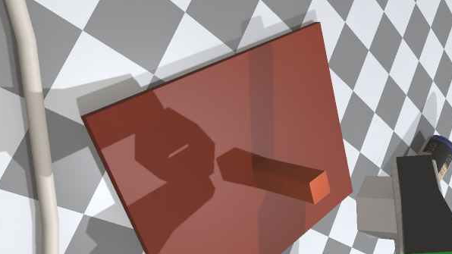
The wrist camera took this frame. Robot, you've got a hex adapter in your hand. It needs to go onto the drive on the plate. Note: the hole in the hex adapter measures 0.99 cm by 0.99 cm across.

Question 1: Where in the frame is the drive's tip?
(320, 187)
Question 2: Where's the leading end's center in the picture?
(366, 206)
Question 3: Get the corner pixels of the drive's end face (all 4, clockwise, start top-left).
(309, 182), (325, 170), (330, 191), (314, 205)
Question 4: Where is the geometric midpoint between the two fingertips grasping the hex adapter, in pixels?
(413, 204)
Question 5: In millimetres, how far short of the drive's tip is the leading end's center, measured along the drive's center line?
24 mm
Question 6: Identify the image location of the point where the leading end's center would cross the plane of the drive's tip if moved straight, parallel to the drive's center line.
(313, 192)
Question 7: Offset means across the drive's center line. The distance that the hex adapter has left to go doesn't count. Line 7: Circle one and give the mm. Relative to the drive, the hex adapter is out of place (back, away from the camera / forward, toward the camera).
Forward, toward the camera, 3 mm
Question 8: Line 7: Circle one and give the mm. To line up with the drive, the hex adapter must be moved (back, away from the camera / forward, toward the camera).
Back, away from the camera, 3 mm
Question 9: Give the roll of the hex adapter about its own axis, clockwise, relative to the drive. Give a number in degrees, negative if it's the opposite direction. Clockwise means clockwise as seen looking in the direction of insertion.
-9
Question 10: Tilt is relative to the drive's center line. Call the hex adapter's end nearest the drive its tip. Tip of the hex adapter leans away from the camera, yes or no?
No
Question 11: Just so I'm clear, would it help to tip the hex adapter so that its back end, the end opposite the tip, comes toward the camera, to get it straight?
Yes
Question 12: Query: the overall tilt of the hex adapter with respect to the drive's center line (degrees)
15°
